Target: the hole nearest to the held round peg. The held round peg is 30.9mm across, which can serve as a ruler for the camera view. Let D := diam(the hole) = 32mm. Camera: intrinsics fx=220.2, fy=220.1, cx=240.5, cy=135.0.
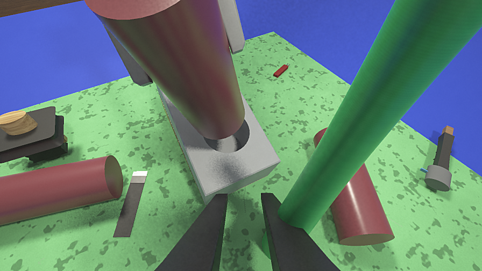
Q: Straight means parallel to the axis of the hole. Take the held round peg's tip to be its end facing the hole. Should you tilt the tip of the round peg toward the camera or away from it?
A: toward
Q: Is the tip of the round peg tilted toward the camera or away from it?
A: away
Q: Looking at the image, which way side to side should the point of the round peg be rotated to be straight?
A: Left
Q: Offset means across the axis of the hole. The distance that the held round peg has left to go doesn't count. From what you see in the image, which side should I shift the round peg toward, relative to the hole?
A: The right
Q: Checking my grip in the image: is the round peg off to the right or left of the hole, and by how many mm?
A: Left, 6.4 mm
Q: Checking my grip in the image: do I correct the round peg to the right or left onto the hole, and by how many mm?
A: Right, 6.4 mm
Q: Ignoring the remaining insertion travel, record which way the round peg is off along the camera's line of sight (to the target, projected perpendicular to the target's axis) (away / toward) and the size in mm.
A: Toward, 2.0 mm
